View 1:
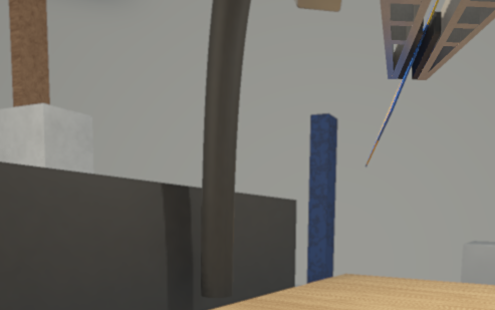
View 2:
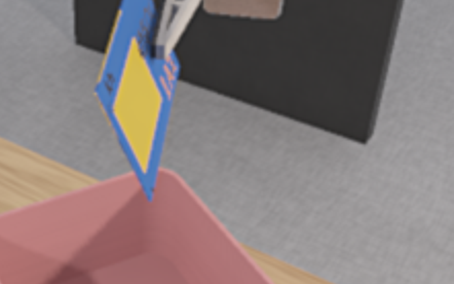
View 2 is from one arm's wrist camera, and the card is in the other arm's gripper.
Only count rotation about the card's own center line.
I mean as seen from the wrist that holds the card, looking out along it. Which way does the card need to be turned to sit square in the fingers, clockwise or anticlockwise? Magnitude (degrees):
Anticlockwise, 21°

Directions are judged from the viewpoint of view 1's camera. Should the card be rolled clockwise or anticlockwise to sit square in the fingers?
Anticlockwise
